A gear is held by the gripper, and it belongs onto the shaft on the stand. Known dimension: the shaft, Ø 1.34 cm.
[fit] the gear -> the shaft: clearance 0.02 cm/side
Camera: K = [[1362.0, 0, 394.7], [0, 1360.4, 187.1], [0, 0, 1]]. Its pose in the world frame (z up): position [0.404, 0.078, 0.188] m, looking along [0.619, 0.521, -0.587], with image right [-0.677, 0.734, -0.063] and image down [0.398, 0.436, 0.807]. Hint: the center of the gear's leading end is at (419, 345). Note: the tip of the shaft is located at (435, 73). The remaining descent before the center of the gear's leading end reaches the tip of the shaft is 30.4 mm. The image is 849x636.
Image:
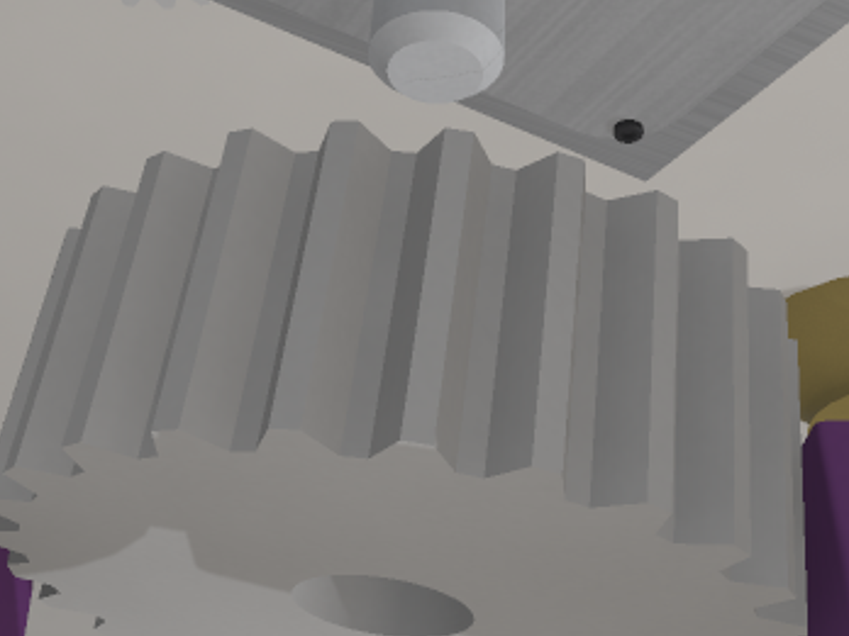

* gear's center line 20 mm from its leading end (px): (386, 577)
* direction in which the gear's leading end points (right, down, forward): [0.14, -0.81, 0.56]
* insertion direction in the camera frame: [0.06, -0.81, 0.59]
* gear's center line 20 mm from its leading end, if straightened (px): (405, 576)

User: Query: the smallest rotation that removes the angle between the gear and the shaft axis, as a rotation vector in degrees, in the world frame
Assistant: [-2, -4, 0]

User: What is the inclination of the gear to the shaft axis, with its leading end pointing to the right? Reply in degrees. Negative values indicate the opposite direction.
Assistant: 4

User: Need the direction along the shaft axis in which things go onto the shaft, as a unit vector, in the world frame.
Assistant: [0.00, 0.00, -1.00]

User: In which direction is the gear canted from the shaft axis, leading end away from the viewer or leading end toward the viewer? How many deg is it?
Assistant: toward, 1°

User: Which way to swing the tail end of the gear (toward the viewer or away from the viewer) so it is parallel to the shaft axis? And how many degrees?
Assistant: toward, 1°

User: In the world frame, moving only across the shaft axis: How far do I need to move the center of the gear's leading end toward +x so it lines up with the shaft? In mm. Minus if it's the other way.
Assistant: 0.2
